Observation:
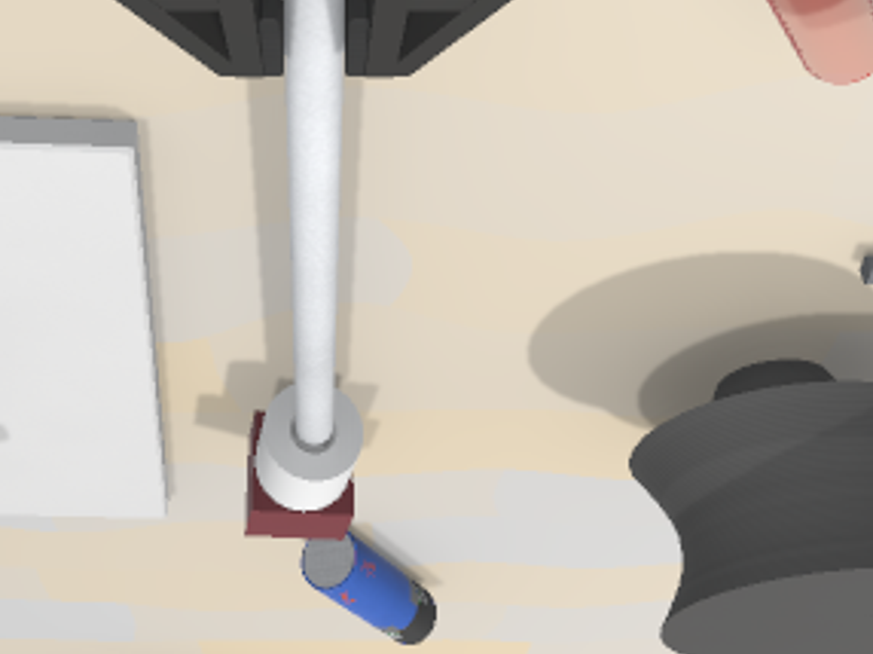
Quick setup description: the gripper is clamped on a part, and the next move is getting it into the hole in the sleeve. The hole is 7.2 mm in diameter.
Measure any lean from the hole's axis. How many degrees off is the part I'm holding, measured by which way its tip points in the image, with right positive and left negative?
7°
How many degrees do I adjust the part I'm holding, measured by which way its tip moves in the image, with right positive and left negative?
-7°
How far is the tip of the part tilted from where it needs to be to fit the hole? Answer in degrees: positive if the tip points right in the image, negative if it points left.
+7°
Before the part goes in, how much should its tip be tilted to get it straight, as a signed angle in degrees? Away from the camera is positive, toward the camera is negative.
-2°
